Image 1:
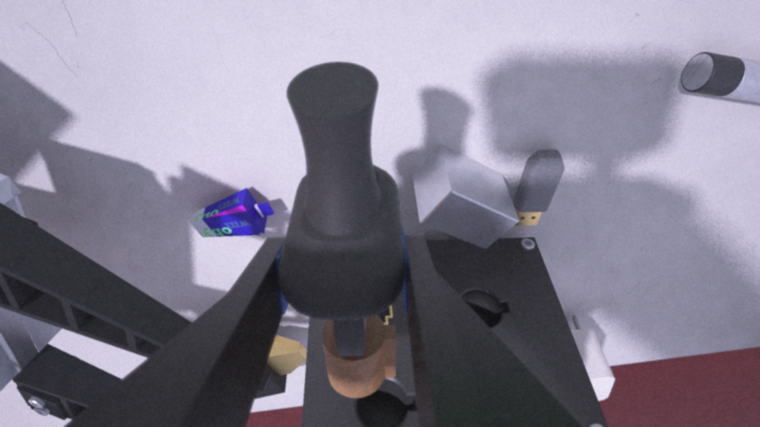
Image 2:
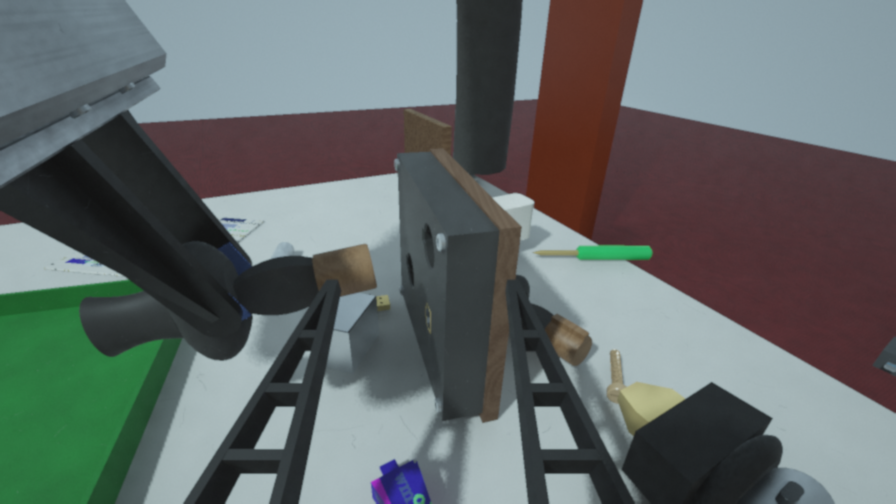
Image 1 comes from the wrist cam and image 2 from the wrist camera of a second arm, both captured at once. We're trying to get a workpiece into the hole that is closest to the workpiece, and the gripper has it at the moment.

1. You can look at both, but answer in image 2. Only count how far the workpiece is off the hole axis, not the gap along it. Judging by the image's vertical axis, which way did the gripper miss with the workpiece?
Down
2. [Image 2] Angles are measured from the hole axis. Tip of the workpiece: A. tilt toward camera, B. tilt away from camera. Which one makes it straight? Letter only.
B
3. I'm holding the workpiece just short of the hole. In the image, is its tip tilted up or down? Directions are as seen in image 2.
Up
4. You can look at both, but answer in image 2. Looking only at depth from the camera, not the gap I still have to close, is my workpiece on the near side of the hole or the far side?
It's on the near side.
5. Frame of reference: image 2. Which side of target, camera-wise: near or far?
Near.
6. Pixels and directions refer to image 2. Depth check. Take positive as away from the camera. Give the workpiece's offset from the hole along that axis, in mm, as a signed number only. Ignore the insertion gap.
-7.2
